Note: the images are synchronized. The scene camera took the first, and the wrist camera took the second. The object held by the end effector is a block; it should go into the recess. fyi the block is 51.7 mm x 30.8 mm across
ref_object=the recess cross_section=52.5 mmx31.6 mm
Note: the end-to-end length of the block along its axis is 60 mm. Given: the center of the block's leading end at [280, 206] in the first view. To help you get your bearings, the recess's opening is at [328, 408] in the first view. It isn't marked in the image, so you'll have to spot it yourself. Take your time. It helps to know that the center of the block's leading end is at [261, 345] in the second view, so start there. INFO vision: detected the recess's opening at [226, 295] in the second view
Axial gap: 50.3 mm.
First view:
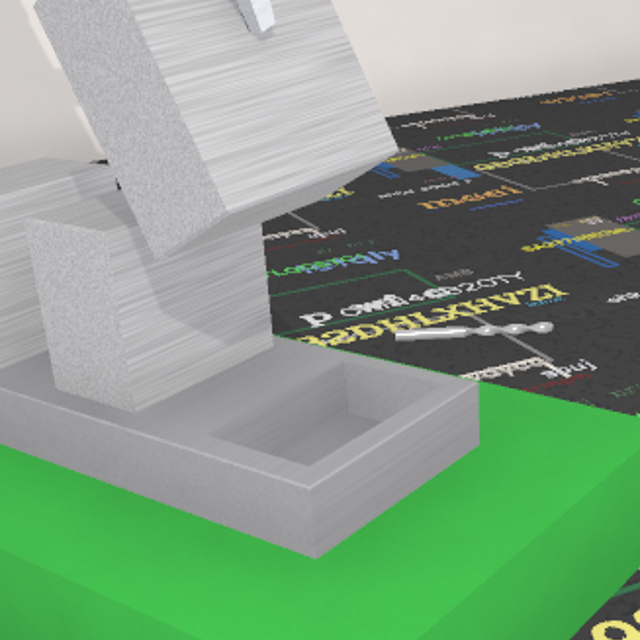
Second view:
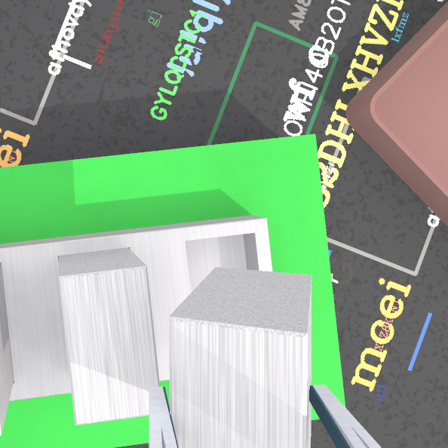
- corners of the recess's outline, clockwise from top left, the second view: [184, 240], [254, 232], [267, 350], [197, 359]
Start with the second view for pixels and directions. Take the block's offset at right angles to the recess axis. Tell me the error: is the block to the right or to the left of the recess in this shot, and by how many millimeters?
To the left, 4.9 millimeters
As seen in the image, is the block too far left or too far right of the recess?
Too far left
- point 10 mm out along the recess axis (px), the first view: [325, 370]
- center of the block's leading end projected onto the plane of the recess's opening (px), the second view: [215, 308]
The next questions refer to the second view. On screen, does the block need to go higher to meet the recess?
Yes
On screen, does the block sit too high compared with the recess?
No
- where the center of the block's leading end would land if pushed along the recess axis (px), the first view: [299, 411]
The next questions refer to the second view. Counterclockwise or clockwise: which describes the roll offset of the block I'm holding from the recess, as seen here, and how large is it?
Clockwise, 6°.
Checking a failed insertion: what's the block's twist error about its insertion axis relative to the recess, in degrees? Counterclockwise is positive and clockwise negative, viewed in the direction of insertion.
-6°
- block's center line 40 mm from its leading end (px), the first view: [201, 38]
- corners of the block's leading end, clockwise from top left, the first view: [161, 260], [229, 214], [395, 153], [321, 199]
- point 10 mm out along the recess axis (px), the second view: [234, 301]
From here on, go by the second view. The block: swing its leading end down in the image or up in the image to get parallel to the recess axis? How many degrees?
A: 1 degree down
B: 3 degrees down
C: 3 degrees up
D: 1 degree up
B
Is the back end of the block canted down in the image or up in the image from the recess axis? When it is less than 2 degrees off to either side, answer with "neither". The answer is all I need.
down
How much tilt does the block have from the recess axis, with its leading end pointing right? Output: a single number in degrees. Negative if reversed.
28
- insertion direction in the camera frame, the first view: [0.07, 0.89, 0.45]
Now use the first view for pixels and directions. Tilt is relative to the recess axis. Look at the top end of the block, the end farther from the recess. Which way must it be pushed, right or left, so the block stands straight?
Right
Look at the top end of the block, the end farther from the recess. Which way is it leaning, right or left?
Left
